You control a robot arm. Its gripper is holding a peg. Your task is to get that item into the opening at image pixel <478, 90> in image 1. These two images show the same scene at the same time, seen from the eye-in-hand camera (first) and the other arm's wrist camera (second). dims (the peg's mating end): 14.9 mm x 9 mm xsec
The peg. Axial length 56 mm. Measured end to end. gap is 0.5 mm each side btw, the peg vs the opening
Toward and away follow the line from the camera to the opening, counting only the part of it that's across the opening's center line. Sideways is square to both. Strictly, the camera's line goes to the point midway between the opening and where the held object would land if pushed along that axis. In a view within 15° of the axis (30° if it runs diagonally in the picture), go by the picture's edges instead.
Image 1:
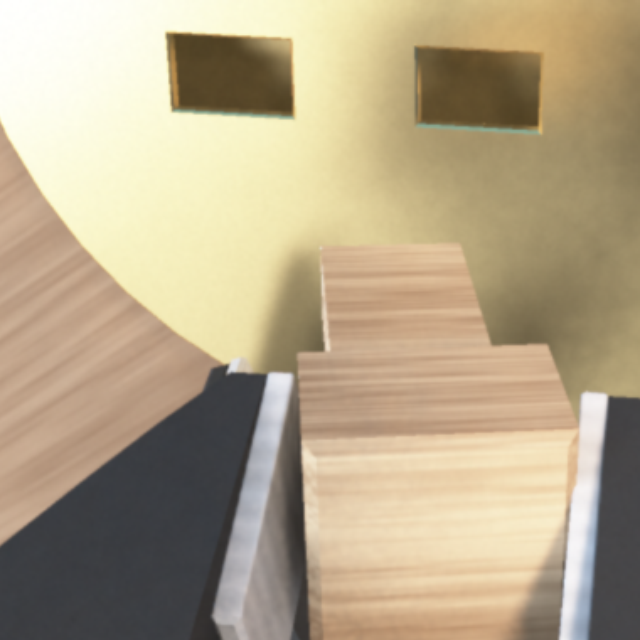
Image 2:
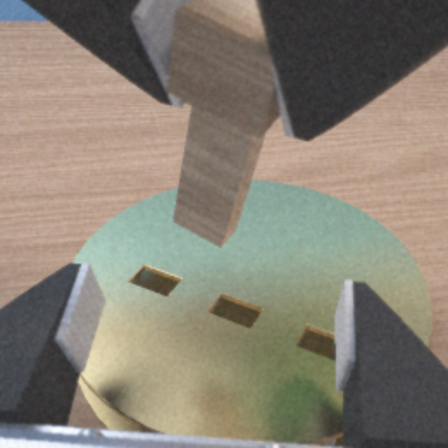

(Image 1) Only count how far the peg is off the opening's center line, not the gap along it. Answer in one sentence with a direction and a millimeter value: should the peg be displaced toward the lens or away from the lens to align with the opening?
It should be displaced 11.8 mm toward the lens.
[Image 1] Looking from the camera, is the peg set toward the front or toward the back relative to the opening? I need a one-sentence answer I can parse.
It is set toward the back.
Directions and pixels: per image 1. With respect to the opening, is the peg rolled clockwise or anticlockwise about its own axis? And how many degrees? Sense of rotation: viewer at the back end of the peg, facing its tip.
0 degrees
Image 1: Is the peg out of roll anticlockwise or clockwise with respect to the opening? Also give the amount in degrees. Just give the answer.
0 degrees
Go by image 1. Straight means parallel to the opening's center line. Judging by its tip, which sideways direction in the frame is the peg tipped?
Left
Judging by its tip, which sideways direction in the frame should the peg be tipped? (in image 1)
Right
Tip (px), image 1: (391, 283)
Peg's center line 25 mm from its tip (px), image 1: (410, 384)
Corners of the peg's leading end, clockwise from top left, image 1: (320, 246), (459, 243), (459, 319), (323, 323)
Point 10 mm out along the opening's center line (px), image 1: (469, 110)
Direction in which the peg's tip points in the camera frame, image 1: [-0.17, -0.47, 0.86]
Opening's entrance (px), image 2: (236, 310)
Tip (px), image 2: (205, 225)
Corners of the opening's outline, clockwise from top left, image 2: (222, 293), (263, 308), (250, 327), (208, 311)
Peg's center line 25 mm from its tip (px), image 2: (222, 150)
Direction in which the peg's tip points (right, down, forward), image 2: [-0.25, 0.59, 0.77]
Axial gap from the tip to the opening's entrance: 42.5 mm
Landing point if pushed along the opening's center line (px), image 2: (209, 327)
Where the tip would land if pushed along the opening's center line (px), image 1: (443, 169)
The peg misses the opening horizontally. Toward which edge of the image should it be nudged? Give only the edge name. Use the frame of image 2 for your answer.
right
